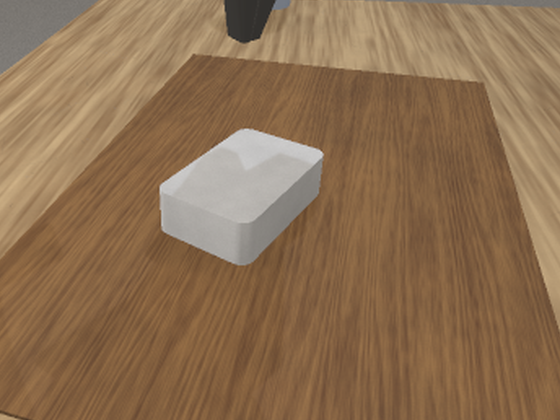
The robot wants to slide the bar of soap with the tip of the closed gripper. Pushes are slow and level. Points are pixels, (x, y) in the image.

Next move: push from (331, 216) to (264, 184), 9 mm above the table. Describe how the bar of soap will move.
It slides, and turns counterclockwise by about 20° (seen from above).
